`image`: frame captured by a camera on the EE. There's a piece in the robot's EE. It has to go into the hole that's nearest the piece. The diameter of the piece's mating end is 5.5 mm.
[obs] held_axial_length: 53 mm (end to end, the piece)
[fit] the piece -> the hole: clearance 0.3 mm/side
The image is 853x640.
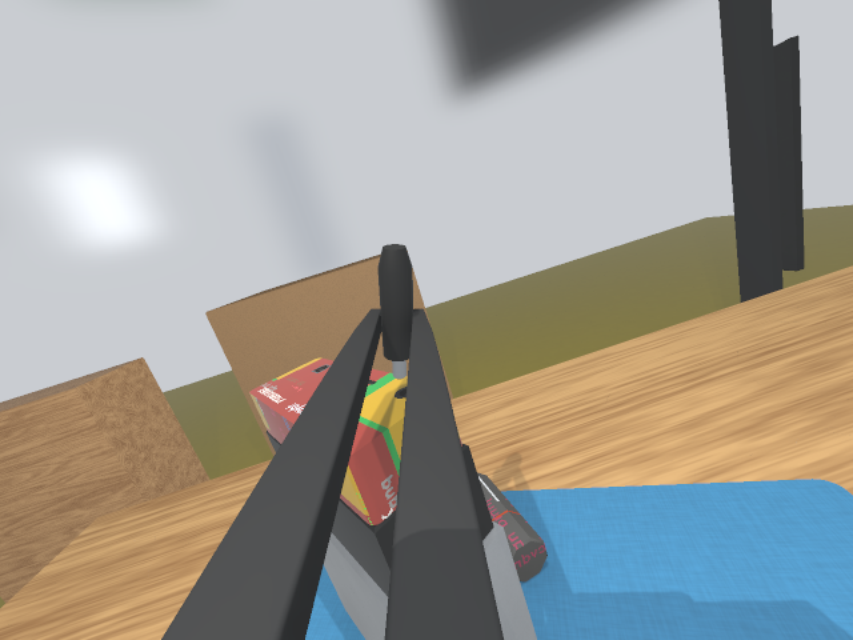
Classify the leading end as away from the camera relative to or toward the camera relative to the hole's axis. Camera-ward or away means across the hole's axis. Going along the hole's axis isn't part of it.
away
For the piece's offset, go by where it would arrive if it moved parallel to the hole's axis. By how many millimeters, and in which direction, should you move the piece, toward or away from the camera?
2 mm toward the camera
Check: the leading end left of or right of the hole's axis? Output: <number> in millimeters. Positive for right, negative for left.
0
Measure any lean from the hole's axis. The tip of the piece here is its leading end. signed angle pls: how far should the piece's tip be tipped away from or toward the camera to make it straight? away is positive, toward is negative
-15°
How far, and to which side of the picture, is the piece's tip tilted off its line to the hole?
14° to the left
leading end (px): (399, 376)
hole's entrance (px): (406, 391)
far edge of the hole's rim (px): (405, 389)
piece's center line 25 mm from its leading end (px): (397, 320)
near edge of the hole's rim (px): (407, 394)
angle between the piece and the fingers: 90°
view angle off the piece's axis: 55°
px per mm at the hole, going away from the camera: 1.0
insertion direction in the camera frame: [0.29, 0.93, 0.24]
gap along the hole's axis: 6 mm
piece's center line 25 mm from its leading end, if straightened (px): (379, 318)
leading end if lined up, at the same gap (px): (401, 378)
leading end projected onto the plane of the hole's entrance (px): (404, 389)
